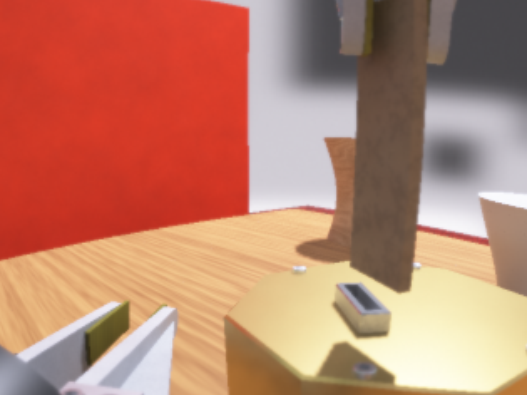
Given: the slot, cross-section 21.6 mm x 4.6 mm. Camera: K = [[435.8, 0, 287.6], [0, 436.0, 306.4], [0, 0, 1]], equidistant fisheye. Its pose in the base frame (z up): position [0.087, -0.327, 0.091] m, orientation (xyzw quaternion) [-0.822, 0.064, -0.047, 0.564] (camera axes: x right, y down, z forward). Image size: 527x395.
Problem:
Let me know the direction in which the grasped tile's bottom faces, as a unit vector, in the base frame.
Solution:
[0.00, 0.04, -1.00]
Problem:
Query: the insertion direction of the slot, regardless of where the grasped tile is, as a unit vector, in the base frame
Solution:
[0.00, 0.00, -1.00]
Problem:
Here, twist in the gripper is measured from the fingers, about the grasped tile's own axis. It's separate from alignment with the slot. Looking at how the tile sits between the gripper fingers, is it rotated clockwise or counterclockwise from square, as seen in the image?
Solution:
Counterclockwise
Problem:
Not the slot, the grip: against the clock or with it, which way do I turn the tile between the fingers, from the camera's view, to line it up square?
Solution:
with
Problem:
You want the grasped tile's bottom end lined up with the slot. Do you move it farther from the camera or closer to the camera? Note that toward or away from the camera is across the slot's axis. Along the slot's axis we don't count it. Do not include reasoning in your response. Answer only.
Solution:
farther
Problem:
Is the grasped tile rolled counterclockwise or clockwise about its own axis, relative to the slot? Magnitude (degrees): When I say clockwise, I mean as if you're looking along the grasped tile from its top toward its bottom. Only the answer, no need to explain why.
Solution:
16° counterclockwise
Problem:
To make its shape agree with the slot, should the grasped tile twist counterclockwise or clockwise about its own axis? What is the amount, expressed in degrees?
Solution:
16° clockwise
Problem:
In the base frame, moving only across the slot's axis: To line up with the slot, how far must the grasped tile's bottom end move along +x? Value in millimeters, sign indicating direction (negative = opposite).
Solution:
2
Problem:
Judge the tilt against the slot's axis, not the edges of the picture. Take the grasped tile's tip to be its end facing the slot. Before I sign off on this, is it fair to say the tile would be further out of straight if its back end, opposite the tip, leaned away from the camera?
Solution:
No
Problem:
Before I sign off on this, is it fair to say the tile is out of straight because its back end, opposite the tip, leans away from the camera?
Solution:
No
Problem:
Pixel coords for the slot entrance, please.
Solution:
[361, 296]
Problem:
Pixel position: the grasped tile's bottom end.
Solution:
[378, 278]
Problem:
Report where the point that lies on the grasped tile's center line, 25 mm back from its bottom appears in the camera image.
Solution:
[385, 176]
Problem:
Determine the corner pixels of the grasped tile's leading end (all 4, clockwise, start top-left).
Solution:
[349, 267], [361, 265], [410, 291], [398, 294]
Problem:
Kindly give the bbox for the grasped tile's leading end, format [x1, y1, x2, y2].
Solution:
[349, 265, 410, 294]
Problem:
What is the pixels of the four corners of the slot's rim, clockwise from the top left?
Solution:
[343, 284], [357, 284], [382, 309], [366, 310]
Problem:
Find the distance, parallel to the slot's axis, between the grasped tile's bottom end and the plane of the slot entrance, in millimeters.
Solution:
10 mm
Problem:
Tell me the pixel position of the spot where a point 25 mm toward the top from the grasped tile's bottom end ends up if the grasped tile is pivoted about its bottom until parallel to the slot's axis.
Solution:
[384, 176]
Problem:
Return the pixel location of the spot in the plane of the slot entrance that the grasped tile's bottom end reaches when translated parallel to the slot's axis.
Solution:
[375, 317]
